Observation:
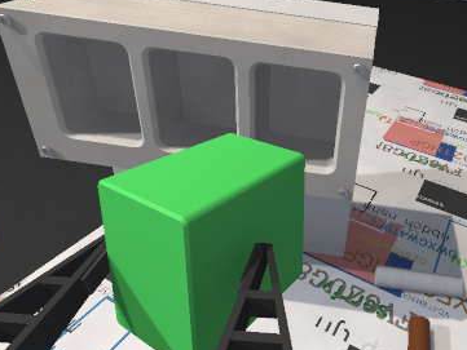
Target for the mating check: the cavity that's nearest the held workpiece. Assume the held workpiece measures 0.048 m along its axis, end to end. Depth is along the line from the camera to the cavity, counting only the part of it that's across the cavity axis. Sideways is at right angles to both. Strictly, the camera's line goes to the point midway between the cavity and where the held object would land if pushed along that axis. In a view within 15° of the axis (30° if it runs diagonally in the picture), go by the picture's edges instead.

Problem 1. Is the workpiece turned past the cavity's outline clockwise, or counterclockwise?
counterclockwise
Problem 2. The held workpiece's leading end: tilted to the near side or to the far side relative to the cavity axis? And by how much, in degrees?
far side, 1°
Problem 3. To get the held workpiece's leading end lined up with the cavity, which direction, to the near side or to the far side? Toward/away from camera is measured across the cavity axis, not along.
near side
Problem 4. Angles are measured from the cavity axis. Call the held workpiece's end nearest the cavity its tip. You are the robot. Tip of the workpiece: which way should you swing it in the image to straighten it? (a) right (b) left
b
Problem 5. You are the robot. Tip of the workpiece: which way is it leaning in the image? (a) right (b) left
a
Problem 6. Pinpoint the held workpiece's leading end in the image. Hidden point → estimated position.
[265, 203]
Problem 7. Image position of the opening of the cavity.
[295, 122]
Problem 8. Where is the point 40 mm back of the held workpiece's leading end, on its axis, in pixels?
[172, 262]
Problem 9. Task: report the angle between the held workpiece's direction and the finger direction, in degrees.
27°
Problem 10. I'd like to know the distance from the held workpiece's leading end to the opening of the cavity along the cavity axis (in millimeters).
51 mm
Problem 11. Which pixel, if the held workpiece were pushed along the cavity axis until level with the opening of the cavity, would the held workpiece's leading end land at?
[294, 133]
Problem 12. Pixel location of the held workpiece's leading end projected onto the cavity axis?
[265, 190]
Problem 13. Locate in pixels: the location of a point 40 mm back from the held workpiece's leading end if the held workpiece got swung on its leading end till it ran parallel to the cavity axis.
[226, 298]
